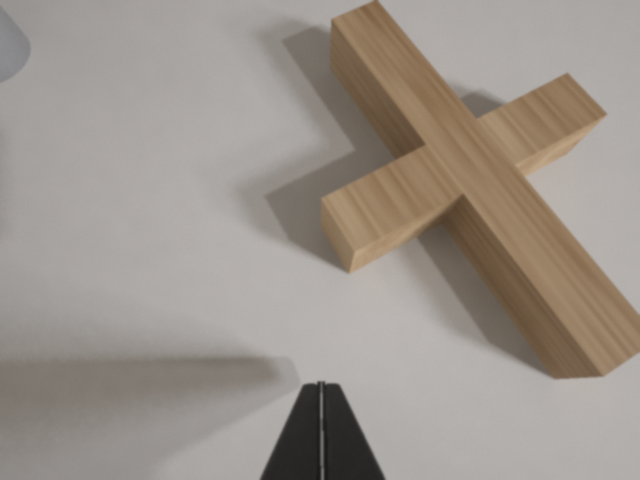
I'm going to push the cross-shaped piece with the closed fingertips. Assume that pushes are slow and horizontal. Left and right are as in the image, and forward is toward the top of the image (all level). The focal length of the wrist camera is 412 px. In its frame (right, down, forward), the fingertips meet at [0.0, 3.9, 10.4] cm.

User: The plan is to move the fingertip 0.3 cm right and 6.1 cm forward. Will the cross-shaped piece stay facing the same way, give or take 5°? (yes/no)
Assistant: no

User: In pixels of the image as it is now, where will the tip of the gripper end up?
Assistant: [331, 180]

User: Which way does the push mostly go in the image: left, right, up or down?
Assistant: up

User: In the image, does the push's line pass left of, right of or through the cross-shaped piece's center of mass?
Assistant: Left of it
